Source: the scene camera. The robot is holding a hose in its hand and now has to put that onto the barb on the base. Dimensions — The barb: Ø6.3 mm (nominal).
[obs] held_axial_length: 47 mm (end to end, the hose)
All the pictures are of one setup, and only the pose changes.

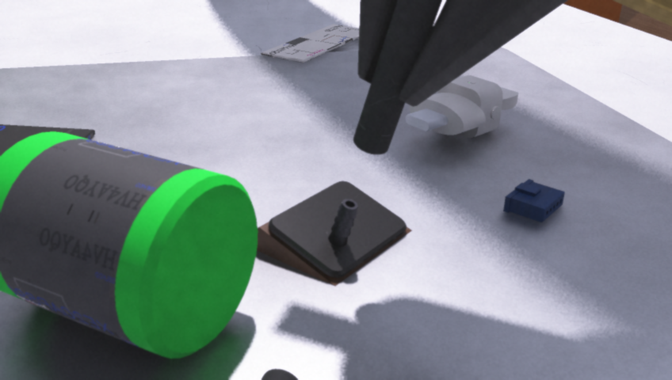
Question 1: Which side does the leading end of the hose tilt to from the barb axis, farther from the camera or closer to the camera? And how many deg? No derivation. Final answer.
0°
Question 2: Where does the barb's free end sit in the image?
x=350, y=204
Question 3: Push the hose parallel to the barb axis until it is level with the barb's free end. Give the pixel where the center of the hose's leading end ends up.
x=350, y=204
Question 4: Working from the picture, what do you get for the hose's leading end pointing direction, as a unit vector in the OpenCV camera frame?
[-0.25, 0.77, 0.58]

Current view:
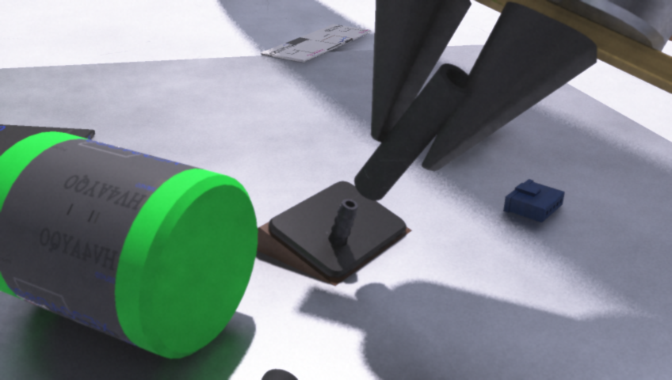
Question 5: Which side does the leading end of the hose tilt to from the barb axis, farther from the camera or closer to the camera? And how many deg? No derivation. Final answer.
8° farther
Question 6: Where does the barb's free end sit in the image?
x=350, y=204
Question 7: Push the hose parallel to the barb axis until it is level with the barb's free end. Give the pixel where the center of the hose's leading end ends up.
x=361, y=206
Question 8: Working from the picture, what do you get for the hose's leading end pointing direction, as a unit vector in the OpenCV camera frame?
[-0.45, 0.59, 0.67]

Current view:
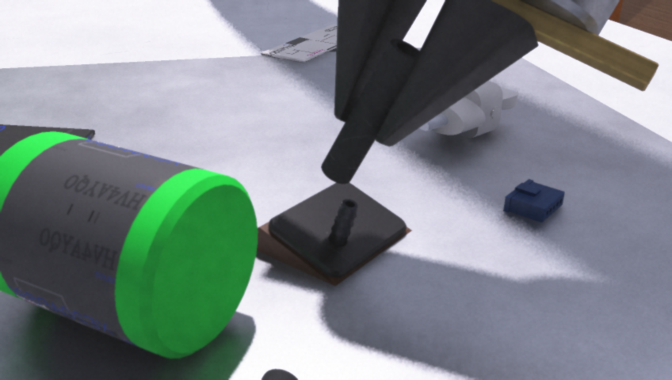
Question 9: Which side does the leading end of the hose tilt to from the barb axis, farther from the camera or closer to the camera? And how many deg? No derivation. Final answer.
2° closer
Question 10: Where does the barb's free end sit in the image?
x=350, y=204
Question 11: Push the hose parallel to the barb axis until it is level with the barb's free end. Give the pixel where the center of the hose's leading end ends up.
x=334, y=179
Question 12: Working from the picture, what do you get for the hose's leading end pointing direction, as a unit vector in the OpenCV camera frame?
[-0.43, 0.72, 0.54]

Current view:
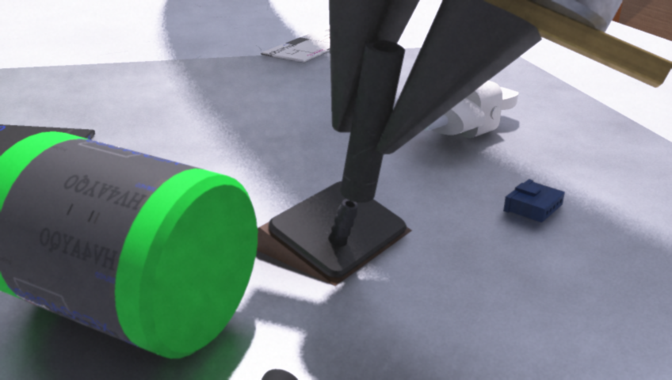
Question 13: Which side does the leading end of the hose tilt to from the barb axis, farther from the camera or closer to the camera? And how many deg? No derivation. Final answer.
2° closer
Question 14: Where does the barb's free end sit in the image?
x=350, y=204
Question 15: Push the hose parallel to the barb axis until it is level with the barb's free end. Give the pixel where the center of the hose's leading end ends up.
x=352, y=206
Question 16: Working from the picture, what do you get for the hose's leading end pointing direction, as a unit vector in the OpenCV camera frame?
[-0.14, 0.83, 0.54]

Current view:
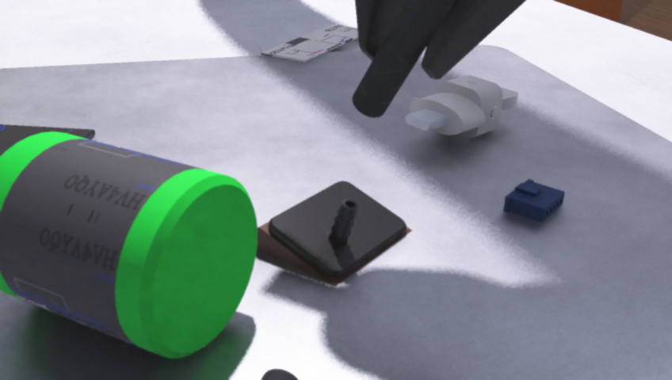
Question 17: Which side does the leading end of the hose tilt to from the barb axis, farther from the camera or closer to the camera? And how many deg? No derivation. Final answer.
13° farther
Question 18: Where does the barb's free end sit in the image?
x=350, y=204
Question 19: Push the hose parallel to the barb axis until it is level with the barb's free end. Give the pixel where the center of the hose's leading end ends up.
x=342, y=183
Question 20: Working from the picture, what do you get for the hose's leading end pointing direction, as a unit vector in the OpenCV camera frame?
[-0.36, 0.57, 0.74]

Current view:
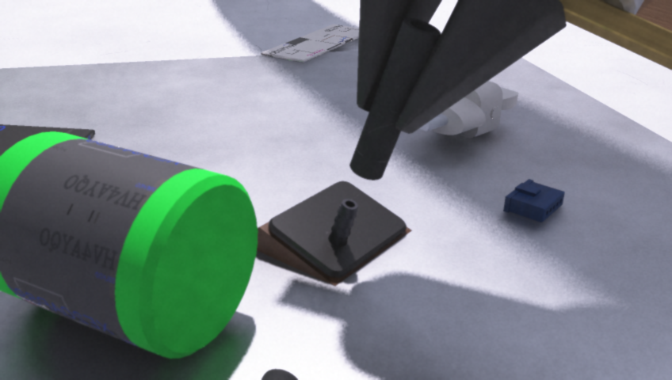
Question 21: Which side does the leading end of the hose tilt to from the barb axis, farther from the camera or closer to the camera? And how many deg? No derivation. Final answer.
5° closer
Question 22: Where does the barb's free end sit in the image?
x=350, y=204
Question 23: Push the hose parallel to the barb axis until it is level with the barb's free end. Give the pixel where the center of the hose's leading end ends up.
x=355, y=199
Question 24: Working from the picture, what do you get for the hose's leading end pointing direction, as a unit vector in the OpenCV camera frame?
[-0.30, 0.81, 0.51]
